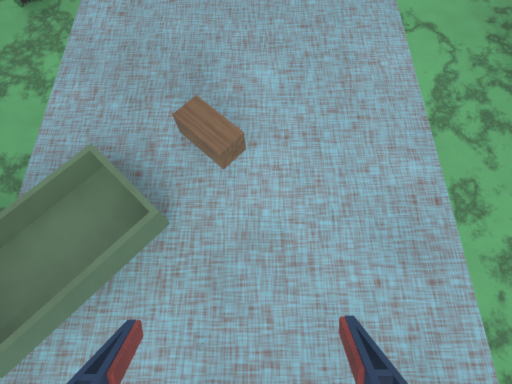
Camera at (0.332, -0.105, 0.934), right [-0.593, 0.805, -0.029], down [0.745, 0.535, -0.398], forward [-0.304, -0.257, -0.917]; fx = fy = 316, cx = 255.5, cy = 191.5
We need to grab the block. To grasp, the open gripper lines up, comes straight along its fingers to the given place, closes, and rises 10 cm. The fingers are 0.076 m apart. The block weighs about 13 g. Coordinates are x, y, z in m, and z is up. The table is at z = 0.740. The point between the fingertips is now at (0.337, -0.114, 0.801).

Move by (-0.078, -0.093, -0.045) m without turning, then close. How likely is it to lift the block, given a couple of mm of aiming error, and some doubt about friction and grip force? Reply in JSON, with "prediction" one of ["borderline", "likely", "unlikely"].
{"prediction": "borderline"}

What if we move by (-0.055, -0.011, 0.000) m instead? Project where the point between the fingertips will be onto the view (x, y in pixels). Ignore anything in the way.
(294, 202)

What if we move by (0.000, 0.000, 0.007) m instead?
(238, 325)
